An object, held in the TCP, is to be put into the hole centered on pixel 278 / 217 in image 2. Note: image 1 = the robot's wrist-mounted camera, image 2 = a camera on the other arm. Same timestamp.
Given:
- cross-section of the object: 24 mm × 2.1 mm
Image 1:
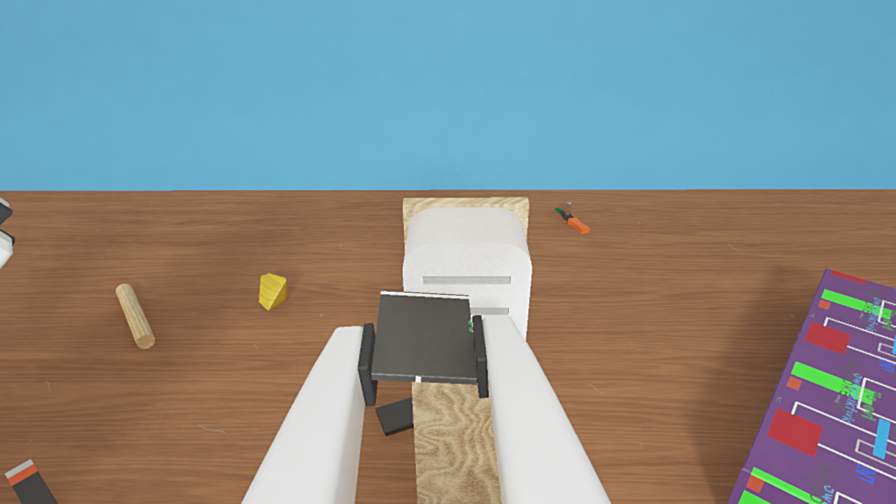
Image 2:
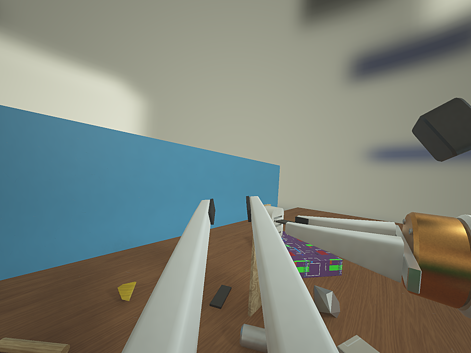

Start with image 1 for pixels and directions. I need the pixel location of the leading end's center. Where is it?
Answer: (424, 295)
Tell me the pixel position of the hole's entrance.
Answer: (466, 280)
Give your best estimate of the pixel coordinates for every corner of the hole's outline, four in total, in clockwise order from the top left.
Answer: (422, 275), (511, 275), (510, 284), (422, 284)
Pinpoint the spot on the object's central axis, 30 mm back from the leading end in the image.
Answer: (424, 373)
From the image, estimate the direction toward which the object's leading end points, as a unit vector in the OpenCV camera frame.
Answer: [-0.02, -0.53, 0.85]
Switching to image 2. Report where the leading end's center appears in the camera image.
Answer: (278, 220)
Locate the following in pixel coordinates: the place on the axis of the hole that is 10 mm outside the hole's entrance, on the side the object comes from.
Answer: (285, 218)
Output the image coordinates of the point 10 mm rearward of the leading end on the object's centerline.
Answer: (285, 222)
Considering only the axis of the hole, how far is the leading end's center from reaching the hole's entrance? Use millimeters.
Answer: 5.6 mm
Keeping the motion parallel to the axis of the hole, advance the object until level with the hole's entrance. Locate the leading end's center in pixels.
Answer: (273, 219)
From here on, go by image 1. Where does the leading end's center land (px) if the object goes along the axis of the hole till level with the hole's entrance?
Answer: (425, 283)
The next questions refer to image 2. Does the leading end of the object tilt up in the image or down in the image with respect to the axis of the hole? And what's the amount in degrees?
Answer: Up, 0.4 deg
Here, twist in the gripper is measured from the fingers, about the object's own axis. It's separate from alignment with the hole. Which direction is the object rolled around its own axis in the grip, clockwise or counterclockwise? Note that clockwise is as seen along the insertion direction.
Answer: Clockwise
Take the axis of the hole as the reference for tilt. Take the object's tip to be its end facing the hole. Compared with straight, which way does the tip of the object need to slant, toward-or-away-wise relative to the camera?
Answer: Away from the camera
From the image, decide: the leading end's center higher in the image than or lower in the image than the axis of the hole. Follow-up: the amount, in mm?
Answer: Lower, 3.7 mm
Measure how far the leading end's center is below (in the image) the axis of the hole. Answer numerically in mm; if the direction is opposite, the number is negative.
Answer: 3.7
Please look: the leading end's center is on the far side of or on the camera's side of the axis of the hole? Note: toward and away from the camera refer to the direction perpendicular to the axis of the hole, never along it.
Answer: Camera's side
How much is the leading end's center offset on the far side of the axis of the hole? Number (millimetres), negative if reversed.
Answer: -11.0
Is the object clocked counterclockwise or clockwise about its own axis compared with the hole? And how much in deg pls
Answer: Clockwise, 5.5 deg
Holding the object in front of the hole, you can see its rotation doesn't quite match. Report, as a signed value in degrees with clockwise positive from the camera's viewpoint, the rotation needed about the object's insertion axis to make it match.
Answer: -5.5 degrees
